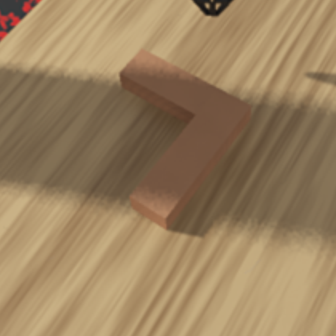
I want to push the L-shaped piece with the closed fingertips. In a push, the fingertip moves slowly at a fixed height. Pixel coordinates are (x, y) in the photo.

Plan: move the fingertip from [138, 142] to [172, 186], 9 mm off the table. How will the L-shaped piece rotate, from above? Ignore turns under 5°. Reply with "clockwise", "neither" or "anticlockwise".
anticlockwise
